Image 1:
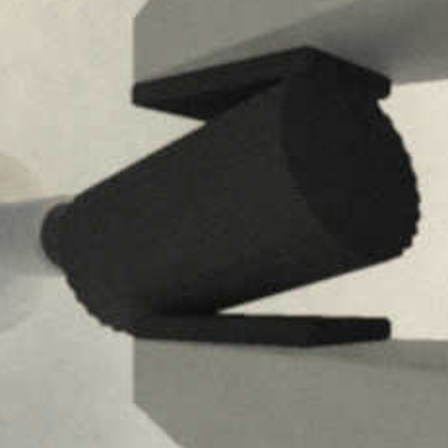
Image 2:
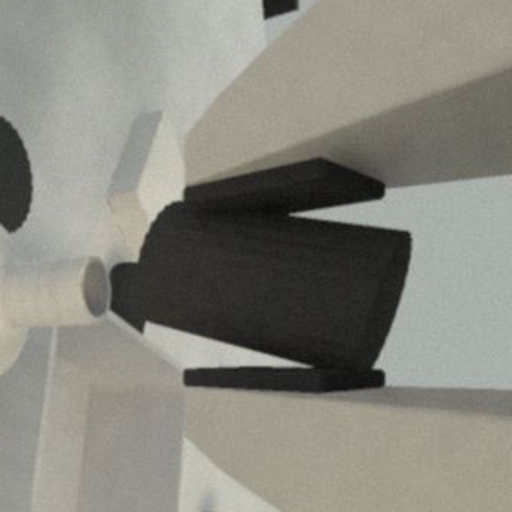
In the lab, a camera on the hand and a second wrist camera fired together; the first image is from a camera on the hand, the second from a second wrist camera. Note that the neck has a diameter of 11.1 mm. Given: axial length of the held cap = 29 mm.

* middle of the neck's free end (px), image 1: (68,235)
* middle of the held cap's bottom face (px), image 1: (120,259)
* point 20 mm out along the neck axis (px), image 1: (181,228)
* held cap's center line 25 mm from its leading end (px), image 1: (309,179)
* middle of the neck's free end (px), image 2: (96,289)
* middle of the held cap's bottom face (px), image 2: (166,263)
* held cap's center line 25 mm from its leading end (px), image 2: (347,299)
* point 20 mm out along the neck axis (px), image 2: (225,279)
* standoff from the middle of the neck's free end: 11.1 mm
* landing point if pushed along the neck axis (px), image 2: (98,269)
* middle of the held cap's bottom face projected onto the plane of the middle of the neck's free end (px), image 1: (62,260)

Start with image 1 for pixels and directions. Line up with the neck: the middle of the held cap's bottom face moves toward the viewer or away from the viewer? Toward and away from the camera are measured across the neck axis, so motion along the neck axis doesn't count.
away

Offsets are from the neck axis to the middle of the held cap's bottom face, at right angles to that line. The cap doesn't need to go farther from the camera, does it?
Yes, it does.

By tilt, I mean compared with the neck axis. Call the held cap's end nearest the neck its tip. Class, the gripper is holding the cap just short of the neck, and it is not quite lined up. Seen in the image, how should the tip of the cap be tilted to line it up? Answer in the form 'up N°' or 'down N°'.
up 16°

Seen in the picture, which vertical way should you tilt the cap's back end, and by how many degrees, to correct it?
Down, 16°

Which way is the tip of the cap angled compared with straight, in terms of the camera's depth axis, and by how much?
Toward the camera, 5°

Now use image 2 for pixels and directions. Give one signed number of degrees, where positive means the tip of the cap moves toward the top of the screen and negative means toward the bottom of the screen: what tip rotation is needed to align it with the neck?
-16

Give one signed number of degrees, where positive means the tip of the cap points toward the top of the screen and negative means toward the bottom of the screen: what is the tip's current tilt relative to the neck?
16

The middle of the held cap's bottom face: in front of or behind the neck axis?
behind

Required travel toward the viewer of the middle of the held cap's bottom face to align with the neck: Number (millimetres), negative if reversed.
1.3
